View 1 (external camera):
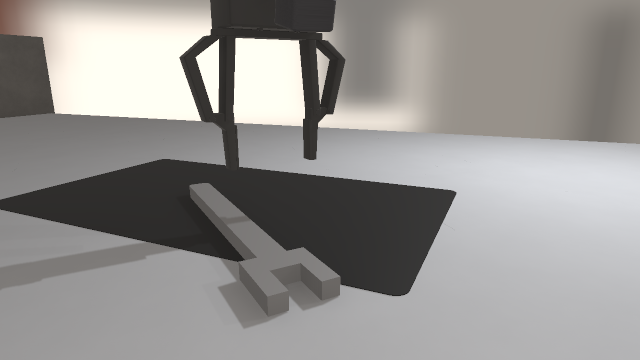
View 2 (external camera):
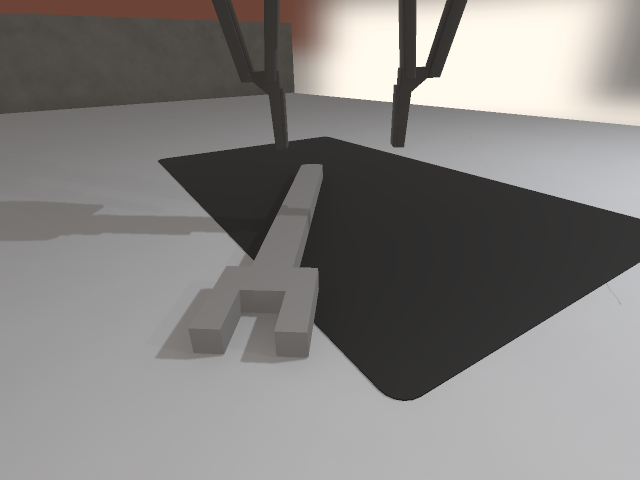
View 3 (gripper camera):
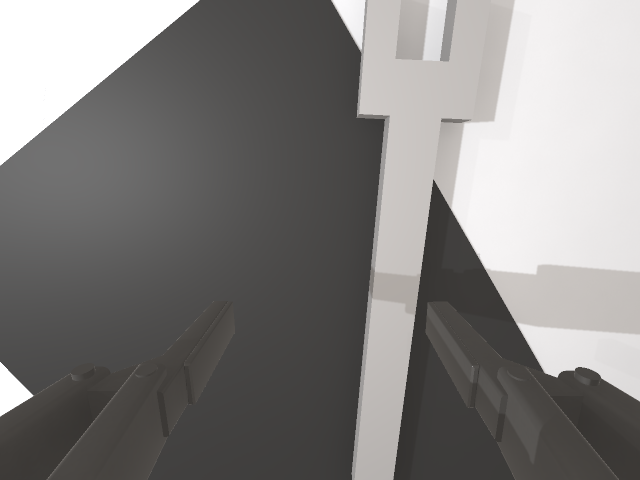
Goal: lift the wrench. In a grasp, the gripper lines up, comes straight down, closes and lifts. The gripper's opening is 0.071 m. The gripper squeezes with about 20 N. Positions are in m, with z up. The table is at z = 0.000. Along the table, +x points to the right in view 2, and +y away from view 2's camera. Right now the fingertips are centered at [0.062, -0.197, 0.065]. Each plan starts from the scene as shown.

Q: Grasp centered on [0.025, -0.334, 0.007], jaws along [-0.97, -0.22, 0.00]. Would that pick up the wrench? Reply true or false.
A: false

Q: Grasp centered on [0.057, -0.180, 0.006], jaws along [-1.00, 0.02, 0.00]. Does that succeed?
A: No.

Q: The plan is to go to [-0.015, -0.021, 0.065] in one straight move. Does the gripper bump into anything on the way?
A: No.

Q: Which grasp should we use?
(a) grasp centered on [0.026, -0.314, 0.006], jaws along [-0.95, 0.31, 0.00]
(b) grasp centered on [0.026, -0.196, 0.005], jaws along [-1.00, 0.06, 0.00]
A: (b)

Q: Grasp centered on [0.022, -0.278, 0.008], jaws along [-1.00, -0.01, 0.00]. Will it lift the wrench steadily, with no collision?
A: No.

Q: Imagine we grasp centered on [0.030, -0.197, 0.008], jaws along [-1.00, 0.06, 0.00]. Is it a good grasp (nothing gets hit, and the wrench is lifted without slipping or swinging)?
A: Yes.
